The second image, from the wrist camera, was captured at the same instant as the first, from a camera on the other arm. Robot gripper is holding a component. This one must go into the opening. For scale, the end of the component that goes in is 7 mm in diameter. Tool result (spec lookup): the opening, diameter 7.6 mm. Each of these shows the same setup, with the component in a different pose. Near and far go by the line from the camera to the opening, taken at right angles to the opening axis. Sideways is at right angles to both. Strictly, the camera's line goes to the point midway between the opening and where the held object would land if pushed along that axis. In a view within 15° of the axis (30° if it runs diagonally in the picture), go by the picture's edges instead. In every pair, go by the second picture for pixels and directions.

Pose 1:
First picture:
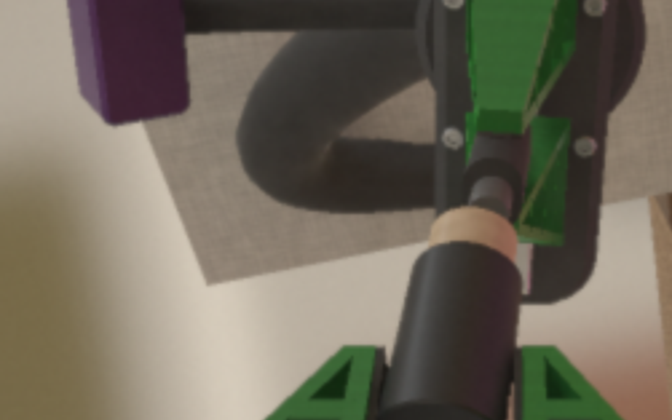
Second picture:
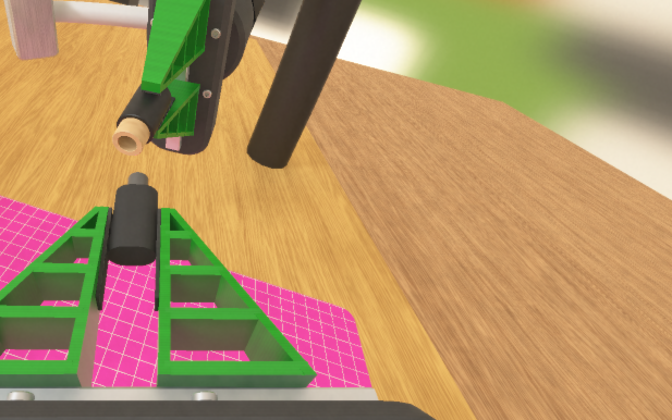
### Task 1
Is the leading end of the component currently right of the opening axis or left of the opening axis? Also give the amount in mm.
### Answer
Right, 9.4 mm

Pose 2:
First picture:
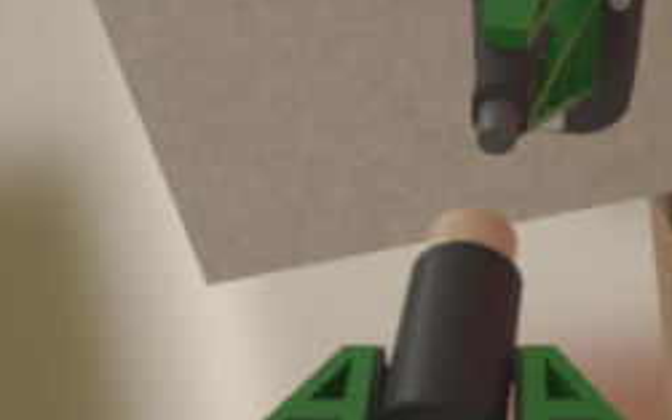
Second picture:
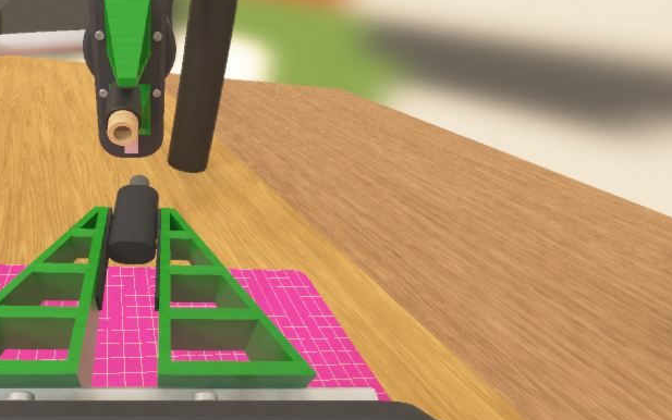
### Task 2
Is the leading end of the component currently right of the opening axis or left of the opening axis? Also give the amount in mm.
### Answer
Right, 6.5 mm
